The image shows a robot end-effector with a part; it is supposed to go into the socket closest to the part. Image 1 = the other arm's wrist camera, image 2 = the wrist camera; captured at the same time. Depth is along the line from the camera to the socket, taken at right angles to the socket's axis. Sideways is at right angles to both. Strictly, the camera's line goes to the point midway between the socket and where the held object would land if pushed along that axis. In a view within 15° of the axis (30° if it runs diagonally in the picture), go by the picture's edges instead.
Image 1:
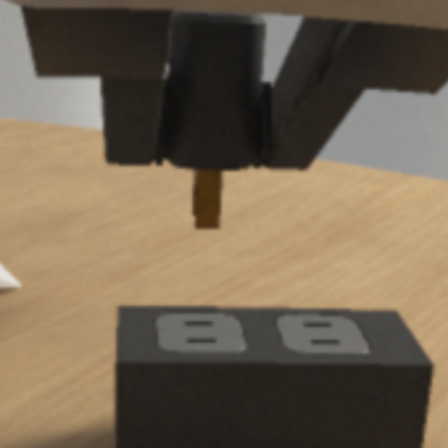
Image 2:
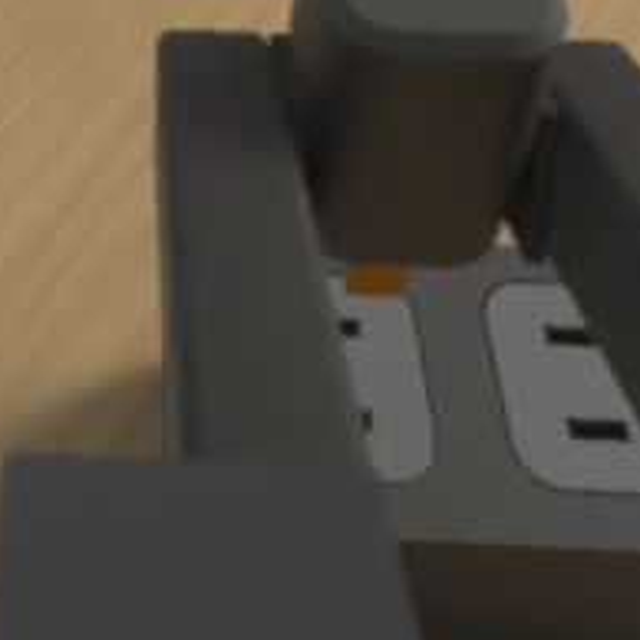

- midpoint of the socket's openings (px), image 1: [199, 331]
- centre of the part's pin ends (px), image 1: [205, 222]
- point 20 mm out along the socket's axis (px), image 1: [203, 258]
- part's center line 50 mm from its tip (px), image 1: [216, 25]
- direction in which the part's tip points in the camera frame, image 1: [-0.08, 0.90, 0.43]
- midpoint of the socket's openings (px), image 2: [336, 371]
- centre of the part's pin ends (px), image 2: [365, 243]
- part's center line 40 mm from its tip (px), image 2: [413, 26]
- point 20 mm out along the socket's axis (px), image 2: [354, 291]
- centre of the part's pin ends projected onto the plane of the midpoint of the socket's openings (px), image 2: [337, 366]
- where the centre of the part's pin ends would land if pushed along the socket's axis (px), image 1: [200, 330]

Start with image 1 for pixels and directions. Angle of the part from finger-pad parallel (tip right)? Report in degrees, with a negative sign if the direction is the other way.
0.0

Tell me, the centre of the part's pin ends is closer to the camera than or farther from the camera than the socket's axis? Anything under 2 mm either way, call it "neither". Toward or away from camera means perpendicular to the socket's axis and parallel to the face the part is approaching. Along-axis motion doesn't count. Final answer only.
neither

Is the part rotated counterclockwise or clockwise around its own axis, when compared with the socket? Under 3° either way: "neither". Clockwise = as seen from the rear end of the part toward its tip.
neither
